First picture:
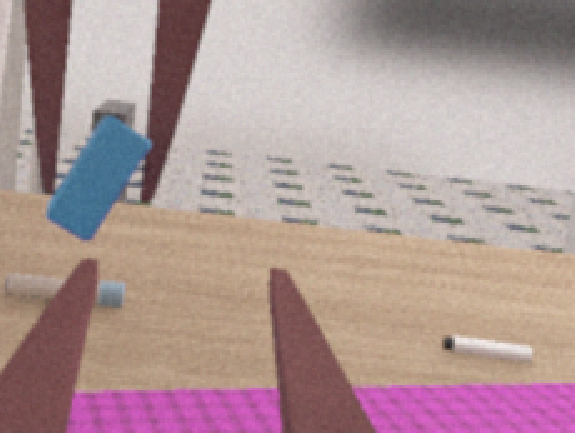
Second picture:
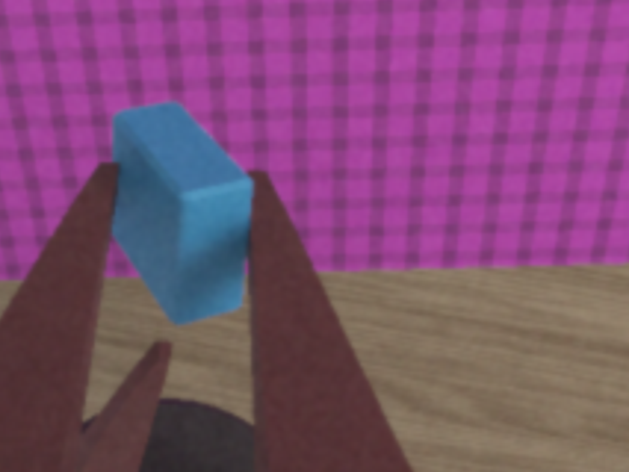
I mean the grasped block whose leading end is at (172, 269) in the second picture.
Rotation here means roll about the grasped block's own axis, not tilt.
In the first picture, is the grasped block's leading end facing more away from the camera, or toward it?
toward
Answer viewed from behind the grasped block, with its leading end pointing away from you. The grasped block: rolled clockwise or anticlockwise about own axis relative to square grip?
anticlockwise
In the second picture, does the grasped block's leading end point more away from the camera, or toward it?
away
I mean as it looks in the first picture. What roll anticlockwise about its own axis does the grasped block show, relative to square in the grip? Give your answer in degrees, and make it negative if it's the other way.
-27
